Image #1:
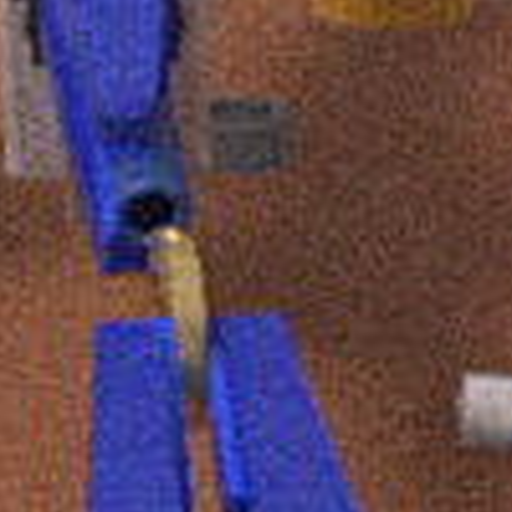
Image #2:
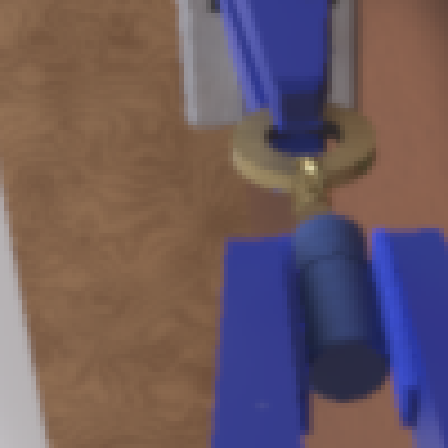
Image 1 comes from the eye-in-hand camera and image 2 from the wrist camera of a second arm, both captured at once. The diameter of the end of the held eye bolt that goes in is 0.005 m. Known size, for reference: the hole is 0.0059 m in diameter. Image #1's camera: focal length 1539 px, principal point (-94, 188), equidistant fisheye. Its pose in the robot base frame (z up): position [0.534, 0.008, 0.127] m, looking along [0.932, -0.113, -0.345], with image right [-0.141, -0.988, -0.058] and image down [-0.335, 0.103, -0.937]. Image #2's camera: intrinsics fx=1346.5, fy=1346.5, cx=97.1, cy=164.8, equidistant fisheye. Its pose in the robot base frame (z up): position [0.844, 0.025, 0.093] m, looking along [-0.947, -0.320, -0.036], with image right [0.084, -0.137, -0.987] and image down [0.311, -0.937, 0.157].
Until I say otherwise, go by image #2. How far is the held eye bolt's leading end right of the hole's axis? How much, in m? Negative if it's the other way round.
-0.001
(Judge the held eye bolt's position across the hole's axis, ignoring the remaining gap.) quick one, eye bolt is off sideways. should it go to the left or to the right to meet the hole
to the right
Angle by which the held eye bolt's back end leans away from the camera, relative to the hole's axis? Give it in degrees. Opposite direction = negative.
1
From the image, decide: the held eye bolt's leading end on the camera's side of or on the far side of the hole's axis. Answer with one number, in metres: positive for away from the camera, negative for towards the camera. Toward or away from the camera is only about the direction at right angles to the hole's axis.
0.001
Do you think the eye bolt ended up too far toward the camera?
No
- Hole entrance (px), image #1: (152, 217)
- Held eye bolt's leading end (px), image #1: (168, 245)
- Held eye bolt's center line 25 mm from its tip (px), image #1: (189, 381)
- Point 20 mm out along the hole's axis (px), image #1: (163, 313)
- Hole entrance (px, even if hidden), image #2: (328, 243)
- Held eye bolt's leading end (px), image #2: (313, 215)
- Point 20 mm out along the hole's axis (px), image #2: (314, 156)
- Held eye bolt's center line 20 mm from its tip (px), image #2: (303, 135)
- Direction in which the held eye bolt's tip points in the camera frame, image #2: [-0.07, 0.52, -0.85]
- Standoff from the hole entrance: 0.008 m
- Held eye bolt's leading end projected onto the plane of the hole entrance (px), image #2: (318, 253)
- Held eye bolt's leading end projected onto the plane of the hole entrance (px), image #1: (163, 208)
